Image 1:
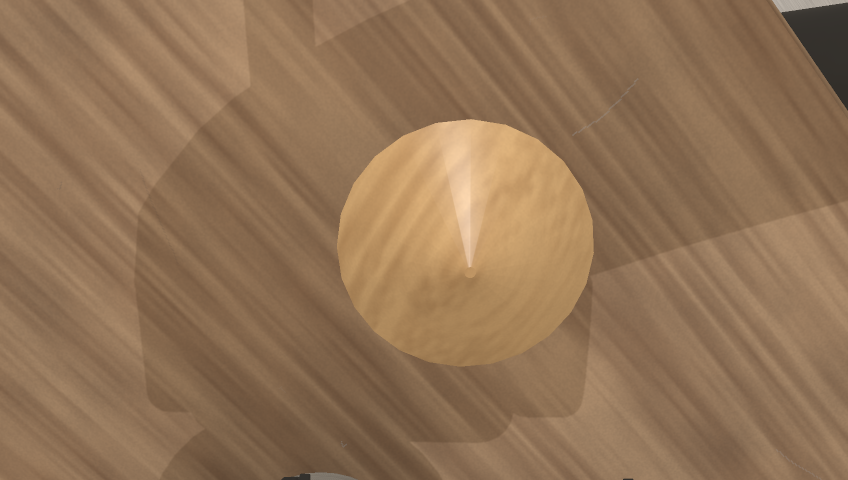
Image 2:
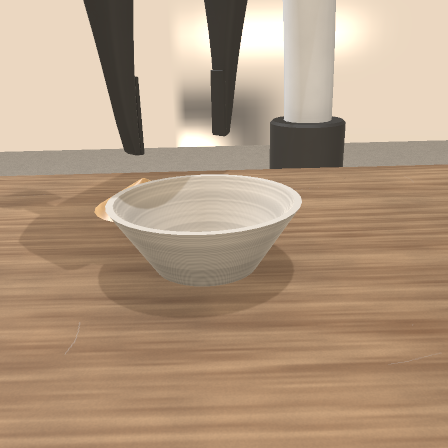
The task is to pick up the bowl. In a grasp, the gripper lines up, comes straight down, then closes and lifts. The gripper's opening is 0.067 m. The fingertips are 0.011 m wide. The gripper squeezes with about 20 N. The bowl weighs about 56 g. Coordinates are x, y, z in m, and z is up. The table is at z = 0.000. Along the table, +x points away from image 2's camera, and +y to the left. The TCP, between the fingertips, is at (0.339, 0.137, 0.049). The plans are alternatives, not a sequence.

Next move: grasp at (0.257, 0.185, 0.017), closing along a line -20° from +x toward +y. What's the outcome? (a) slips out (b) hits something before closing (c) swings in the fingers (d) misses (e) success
d

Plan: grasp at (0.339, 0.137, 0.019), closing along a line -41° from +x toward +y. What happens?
The fingers miss it, and close on air.

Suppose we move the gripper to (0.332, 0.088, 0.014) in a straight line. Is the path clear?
No
